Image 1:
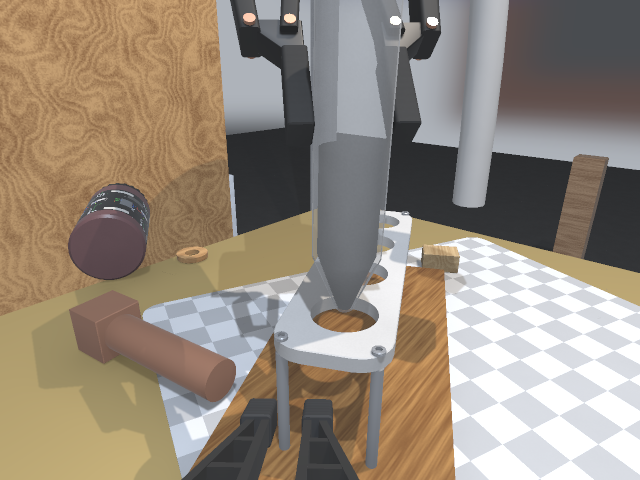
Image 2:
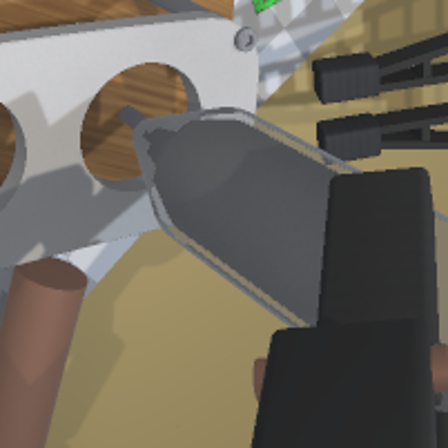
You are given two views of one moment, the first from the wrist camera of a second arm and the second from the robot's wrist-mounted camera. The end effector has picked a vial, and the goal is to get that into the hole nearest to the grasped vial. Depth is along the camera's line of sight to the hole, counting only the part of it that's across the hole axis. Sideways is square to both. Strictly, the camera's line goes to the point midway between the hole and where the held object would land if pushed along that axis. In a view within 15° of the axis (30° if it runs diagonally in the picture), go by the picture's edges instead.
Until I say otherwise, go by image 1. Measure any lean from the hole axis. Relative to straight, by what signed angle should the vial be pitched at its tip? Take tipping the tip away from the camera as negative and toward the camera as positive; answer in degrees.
+3°
